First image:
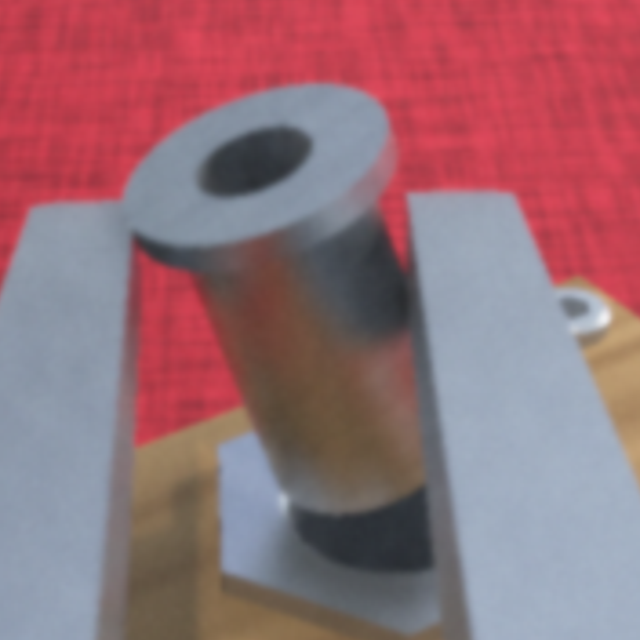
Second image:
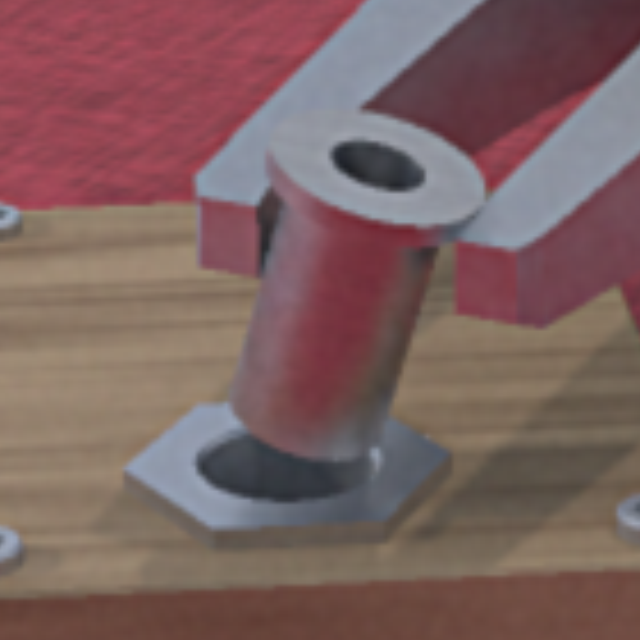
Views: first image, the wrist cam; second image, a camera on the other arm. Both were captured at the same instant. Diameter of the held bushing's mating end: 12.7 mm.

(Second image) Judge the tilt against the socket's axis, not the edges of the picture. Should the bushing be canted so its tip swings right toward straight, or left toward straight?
Right
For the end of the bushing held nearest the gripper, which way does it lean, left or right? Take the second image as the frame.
right
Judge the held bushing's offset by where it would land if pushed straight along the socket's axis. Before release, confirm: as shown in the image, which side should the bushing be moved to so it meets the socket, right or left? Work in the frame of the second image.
Left
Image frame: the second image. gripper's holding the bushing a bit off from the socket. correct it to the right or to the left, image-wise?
to the left
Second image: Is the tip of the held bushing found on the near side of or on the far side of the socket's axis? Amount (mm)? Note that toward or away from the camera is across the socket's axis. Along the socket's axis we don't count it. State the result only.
1 mm to the near side
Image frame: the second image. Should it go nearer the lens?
No
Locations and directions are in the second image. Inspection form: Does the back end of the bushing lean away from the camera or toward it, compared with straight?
The back end leans 8° toward the camera.
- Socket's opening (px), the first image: x=391, y=499
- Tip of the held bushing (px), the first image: x=365, y=447
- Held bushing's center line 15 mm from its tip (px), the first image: x=294, y=267
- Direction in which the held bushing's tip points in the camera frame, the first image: [0.34, 0.81, 0.47]
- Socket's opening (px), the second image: x=287, y=460
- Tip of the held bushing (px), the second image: x=306, y=413
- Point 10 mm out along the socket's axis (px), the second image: x=284, y=345
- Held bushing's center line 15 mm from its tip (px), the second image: x=352, y=254
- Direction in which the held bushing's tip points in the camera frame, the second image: [-0.22, 0.88, 0.41]
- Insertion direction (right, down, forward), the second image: [0.04, 0.96, 0.29]
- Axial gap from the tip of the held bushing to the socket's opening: 4 mm
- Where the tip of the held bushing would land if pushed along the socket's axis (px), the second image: x=307, y=464
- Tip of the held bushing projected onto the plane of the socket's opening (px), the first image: x=365, y=500
